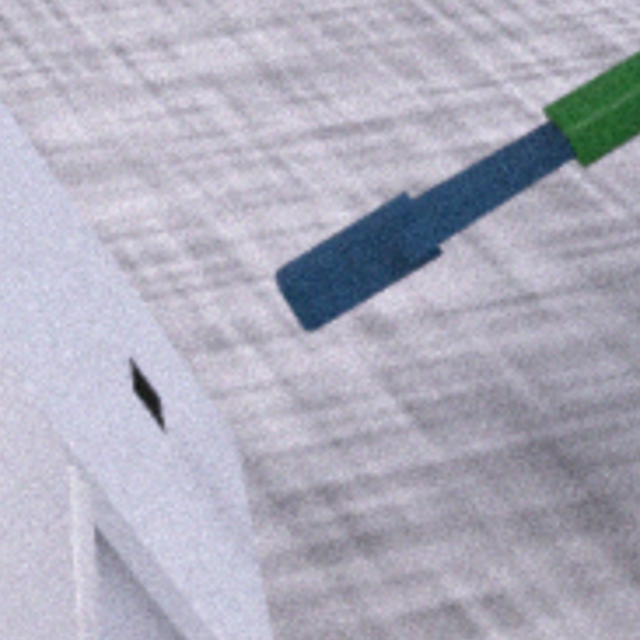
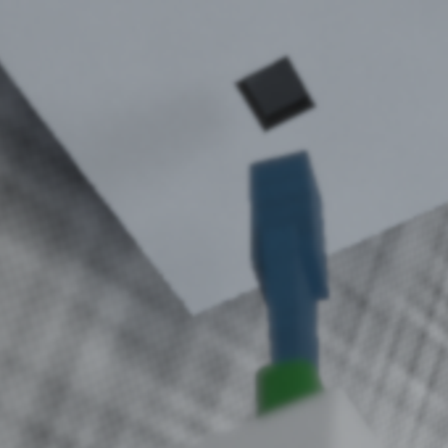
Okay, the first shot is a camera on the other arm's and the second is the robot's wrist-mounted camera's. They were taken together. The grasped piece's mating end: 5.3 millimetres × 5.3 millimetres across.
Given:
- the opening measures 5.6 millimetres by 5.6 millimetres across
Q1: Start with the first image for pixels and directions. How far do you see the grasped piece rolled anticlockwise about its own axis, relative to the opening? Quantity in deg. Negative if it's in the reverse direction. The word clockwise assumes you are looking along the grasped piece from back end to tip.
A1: -14

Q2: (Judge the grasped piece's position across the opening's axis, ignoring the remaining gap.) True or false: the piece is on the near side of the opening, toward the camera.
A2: True

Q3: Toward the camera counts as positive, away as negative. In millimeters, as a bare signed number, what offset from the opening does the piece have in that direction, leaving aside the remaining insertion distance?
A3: 0.8

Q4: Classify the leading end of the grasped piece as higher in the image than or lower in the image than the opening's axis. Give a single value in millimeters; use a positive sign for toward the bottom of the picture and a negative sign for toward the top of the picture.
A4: -1.4

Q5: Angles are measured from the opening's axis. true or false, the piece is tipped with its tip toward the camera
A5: true

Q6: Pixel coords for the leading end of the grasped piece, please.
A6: [289, 304]

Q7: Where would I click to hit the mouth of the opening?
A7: [147, 395]

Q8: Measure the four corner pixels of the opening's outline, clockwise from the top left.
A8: [130, 358], [159, 398], [164, 432], [134, 391]

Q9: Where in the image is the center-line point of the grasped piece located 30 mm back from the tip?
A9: [588, 122]

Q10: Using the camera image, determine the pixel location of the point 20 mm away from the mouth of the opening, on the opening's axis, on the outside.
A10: [338, 295]

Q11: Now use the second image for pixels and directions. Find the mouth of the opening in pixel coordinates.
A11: [275, 95]

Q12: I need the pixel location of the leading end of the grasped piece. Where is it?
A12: [285, 176]

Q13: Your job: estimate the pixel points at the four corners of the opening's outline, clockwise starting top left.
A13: [236, 83], [286, 58], [313, 106], [265, 130]

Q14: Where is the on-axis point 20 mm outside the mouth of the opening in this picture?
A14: [268, 209]

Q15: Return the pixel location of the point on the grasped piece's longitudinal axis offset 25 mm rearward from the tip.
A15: [295, 379]

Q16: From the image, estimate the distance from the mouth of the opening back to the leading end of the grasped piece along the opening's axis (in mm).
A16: 15.8 mm

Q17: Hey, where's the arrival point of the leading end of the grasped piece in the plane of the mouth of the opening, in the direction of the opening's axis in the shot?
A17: [289, 88]

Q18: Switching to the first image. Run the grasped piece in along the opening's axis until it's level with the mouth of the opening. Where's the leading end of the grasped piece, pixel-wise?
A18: [139, 383]
